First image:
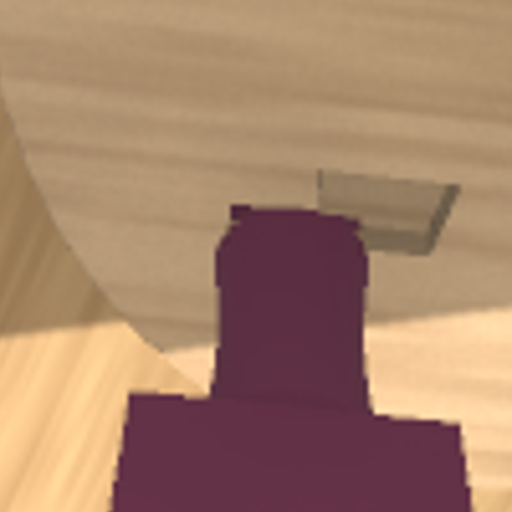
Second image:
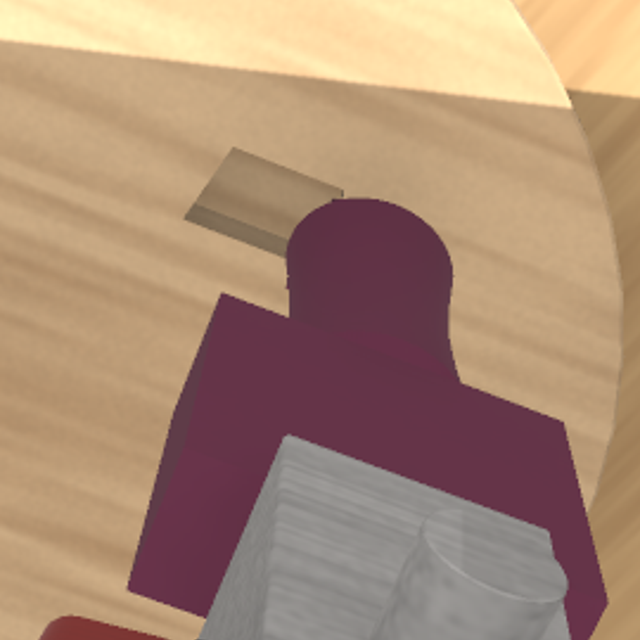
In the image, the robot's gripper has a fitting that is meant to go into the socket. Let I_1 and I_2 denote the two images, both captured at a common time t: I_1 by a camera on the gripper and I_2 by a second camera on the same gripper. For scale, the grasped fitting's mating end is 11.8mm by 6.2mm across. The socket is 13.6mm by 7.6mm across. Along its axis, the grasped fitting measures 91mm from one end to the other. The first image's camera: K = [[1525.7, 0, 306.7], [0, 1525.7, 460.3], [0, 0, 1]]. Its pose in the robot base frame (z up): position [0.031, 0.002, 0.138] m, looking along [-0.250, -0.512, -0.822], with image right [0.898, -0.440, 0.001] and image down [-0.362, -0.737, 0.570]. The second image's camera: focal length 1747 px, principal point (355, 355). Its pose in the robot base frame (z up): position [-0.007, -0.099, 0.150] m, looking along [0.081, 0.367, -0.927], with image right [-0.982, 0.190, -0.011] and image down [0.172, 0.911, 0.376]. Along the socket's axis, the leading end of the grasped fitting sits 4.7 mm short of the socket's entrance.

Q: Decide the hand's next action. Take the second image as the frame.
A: Shift the fitting 8 mm left and 1 mm closer to the camera. Then push it straight in.
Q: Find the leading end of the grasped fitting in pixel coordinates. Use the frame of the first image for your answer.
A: (292, 240)
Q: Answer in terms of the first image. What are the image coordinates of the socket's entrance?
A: (383, 215)
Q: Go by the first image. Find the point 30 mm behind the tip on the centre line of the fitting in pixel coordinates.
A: (289, 421)
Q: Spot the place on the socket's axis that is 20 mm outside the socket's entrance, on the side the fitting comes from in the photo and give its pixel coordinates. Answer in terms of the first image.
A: (393, 320)
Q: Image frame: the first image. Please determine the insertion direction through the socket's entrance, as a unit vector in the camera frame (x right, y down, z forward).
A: [0.00, -0.57, 0.82]
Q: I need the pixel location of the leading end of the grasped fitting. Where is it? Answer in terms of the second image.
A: (369, 248)
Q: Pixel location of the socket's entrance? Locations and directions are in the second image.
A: (272, 208)
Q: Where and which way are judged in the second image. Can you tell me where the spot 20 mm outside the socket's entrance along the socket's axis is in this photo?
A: (258, 288)
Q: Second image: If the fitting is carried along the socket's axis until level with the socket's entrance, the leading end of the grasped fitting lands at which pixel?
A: (369, 231)
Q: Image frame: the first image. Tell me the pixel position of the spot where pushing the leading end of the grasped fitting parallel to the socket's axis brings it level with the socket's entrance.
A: (292, 217)
